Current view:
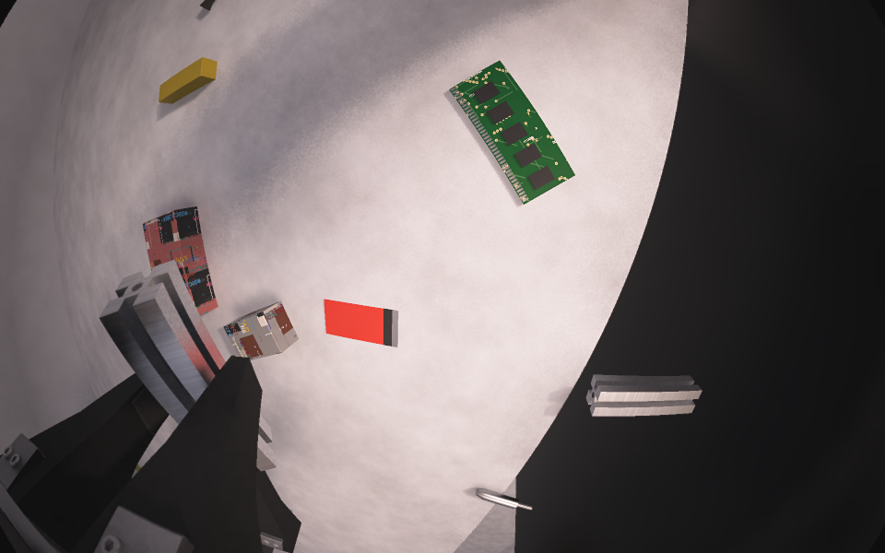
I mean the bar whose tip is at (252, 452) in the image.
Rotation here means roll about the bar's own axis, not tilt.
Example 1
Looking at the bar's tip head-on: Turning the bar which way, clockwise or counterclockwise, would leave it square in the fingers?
Counterclockwise

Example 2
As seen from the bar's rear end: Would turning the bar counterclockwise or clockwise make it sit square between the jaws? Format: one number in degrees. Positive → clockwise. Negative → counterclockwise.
22.1

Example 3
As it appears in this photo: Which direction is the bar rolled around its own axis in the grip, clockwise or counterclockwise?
Counterclockwise

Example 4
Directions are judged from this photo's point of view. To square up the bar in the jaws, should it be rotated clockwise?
Yes
